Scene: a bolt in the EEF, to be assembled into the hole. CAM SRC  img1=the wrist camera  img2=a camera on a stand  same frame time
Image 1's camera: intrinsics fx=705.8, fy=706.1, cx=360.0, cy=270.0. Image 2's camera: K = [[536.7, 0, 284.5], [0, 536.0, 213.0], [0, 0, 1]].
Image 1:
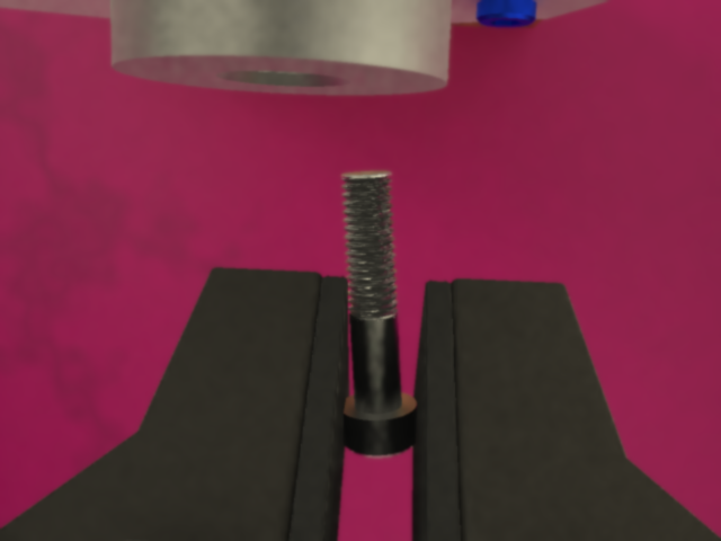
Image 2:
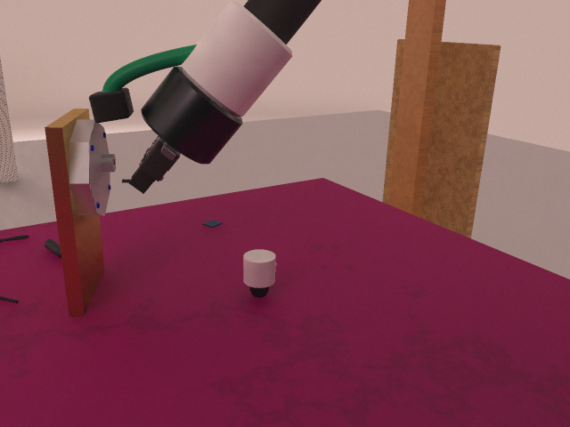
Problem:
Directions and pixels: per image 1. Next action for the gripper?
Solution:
Swing the bolt's back end 5° to the left and 3° toward the viewer, pivoting on its tip. Shift the bolt 5.1 mm to the left and 17.5 mm toward the viewer. Then guide it straight in.
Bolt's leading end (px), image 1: (366, 172)
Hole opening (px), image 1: (283, 79)
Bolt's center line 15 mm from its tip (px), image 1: (375, 361)
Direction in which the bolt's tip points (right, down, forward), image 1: [-0.05, -0.98, -0.21]
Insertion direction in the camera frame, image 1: [0.04, -0.99, -0.16]
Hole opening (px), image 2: (114, 162)
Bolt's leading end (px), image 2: (121, 180)
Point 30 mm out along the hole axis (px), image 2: (148, 162)
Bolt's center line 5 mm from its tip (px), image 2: (127, 181)
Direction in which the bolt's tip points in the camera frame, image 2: [-0.97, -0.01, -0.22]
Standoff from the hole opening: 4.8 mm
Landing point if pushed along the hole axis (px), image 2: (116, 181)
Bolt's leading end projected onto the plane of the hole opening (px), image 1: (368, 108)
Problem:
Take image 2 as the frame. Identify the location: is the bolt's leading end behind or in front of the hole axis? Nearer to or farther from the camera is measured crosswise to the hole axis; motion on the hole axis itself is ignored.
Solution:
Behind
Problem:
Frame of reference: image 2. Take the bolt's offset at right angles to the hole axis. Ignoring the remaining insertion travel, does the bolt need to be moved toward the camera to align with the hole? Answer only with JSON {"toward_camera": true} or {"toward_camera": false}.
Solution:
{"toward_camera": true}
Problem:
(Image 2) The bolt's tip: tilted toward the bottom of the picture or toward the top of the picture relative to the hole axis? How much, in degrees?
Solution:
2° up
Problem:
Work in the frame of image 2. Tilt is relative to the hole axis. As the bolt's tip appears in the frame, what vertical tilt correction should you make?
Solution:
Tip tilted down
